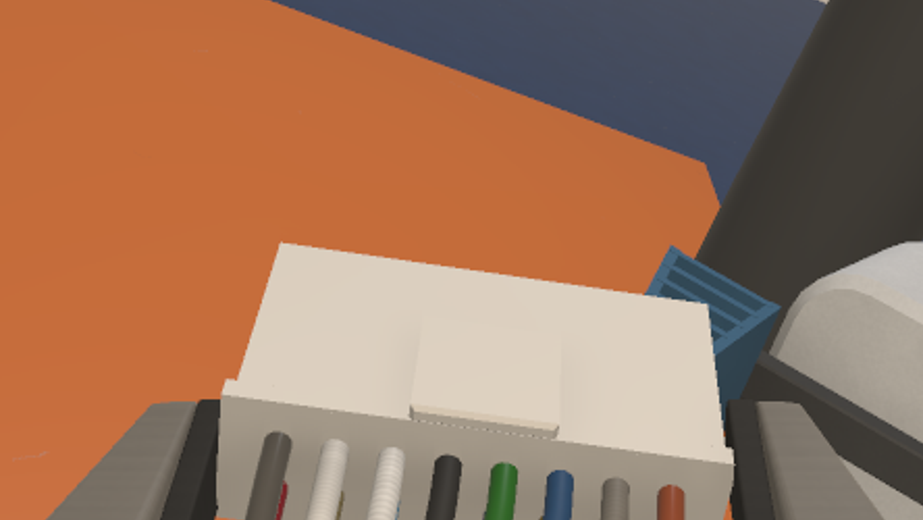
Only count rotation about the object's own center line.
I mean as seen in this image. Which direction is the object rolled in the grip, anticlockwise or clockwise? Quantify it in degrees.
clockwise, 9 degrees
